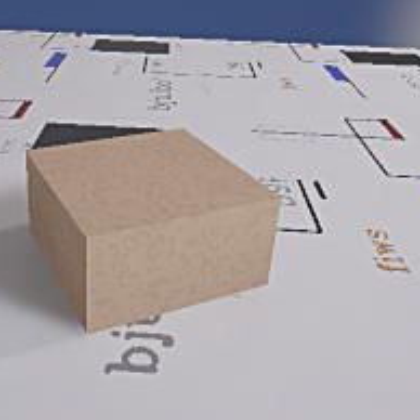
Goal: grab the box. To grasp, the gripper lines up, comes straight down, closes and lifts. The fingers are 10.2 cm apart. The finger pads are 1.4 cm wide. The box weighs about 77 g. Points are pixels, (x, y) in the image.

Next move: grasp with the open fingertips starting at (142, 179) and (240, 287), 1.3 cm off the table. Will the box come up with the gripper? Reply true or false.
true
